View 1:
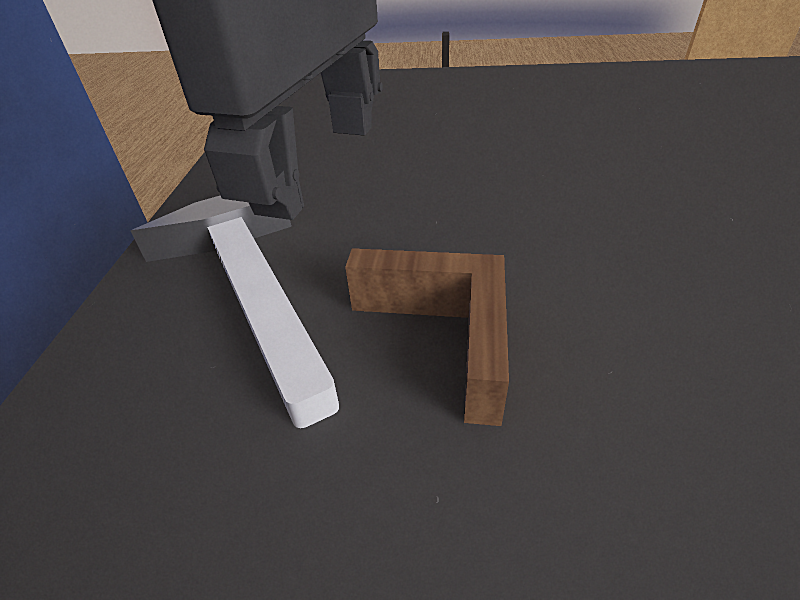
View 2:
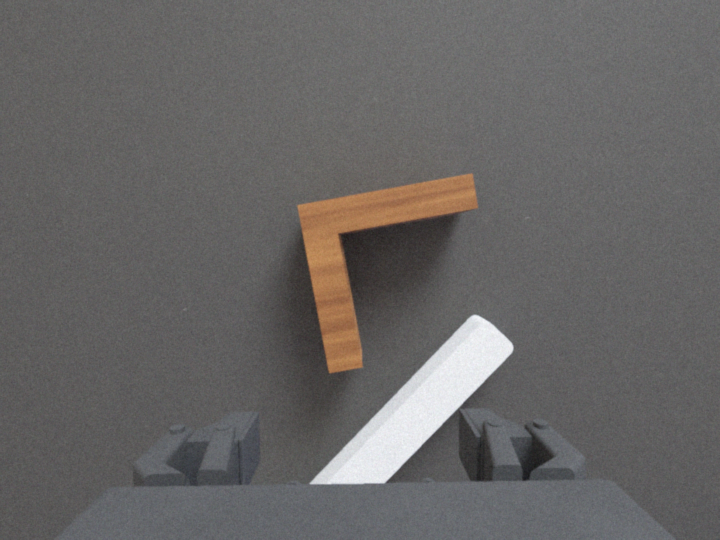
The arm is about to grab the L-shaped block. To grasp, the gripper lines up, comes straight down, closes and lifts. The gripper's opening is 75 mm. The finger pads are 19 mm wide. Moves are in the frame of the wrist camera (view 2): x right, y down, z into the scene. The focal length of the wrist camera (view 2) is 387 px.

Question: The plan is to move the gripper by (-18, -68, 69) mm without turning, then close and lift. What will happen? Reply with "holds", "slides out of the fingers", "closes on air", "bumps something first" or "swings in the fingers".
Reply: holds

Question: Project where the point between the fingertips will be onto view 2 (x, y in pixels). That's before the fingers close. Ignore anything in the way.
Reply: (327, 258)
